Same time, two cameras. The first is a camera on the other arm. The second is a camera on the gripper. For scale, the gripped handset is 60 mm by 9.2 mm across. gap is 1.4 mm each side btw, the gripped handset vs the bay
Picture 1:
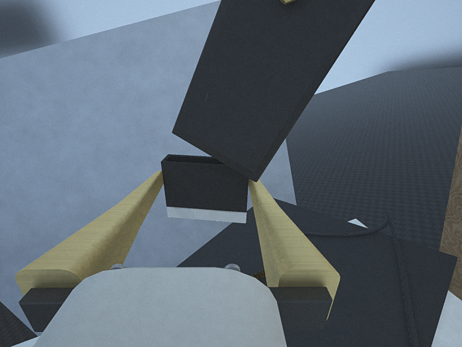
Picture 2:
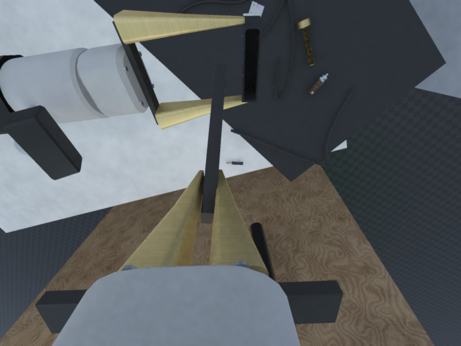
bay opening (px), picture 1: [206, 160]
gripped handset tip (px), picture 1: [215, 155]
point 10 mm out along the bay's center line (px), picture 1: [206, 147]
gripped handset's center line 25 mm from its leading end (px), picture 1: [233, 119]
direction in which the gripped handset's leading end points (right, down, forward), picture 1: [-0.44, 0.78, 0.45]
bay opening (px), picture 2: [251, 68]
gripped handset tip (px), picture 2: [218, 89]
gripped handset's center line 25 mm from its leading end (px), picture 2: [216, 112]
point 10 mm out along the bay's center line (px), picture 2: [251, 73]
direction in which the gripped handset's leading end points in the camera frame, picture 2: [0.05, -0.94, 0.33]
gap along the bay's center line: 16 mm
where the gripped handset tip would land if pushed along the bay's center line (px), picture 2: [219, 82]
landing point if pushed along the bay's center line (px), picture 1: [216, 178]
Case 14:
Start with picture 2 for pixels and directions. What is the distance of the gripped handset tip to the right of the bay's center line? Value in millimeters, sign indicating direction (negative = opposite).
-29
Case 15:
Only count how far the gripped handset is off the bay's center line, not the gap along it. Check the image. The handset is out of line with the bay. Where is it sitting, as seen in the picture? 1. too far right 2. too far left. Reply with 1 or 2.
2
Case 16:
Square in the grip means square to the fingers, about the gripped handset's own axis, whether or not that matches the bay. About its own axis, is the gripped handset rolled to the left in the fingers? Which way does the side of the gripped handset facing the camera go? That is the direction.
no
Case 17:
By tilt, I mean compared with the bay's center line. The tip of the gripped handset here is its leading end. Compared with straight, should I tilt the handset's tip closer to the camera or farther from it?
Farther from the camera.
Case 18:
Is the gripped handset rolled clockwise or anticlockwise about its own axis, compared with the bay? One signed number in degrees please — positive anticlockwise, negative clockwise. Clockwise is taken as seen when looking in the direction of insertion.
-10
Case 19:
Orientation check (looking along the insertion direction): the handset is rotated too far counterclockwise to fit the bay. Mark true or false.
False
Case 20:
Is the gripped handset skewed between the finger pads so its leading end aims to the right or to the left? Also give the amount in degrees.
5° right
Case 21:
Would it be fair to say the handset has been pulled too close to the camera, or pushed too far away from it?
pushed
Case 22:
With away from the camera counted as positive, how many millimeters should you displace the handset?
-15 mm
